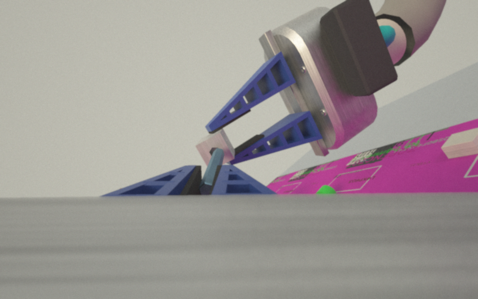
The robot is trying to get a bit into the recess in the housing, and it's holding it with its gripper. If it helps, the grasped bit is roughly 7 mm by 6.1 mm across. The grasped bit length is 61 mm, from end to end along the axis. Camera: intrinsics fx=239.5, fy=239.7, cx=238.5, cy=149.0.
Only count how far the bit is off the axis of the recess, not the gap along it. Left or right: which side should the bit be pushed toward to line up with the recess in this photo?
left
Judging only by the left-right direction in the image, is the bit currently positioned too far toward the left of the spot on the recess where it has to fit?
No
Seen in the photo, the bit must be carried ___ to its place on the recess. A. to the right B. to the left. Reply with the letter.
B
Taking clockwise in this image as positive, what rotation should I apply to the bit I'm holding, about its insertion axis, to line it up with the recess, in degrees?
-13°
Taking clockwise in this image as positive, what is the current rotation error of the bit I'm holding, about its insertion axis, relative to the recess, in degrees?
+13°
